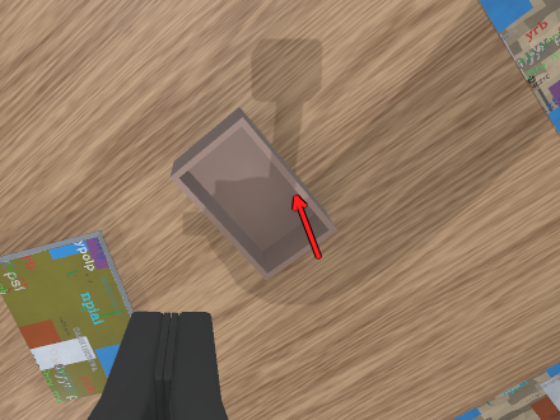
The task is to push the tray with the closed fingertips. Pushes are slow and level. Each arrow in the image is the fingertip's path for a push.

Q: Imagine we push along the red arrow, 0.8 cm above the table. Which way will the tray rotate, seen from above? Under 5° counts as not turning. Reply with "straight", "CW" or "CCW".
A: CCW
